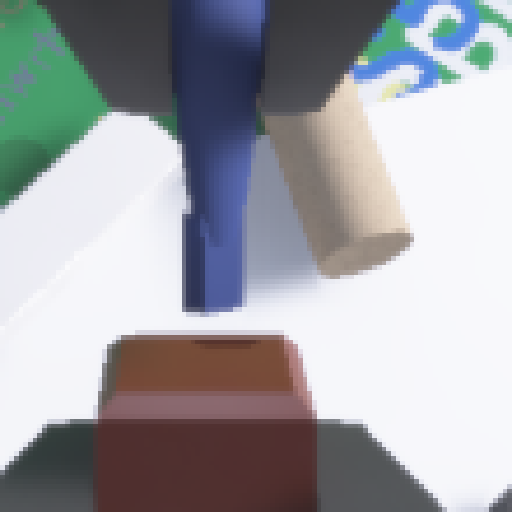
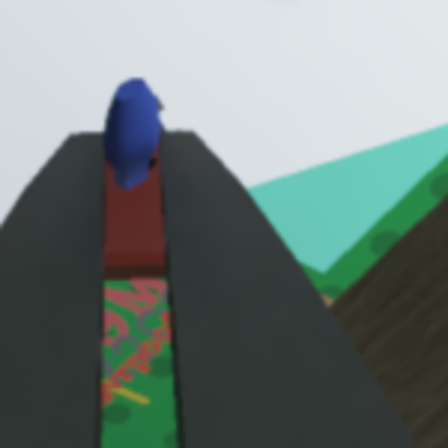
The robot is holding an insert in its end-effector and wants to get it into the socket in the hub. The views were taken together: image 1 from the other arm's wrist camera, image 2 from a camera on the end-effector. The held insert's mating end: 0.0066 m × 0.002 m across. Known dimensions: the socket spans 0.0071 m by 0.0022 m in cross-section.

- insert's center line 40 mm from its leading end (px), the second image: (130, 108)
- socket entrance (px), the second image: (138, 164)
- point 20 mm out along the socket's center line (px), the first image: (226, 134)
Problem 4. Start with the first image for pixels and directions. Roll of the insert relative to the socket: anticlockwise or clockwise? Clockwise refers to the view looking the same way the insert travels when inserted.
anticlockwise
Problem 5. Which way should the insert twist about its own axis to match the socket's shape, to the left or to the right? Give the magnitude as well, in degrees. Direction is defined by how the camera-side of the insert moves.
left, 30 degrees
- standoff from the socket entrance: 0.44 cm
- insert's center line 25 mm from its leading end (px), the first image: (216, 35)
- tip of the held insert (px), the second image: (134, 179)
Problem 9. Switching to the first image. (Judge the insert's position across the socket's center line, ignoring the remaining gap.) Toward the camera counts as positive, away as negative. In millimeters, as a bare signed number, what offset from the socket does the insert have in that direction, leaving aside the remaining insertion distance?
4.0
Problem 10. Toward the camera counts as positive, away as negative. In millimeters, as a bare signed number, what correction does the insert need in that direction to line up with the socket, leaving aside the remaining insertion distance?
-4.0
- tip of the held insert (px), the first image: (218, 309)
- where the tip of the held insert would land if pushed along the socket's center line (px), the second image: (134, 186)
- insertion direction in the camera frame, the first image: [0.00, 0.96, 0.27]
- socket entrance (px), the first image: (226, 343)
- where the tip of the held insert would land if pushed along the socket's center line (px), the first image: (218, 355)
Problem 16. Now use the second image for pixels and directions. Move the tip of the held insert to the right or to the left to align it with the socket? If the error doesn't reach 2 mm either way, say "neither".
neither
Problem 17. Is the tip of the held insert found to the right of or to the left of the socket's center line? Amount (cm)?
left, 0.08 cm
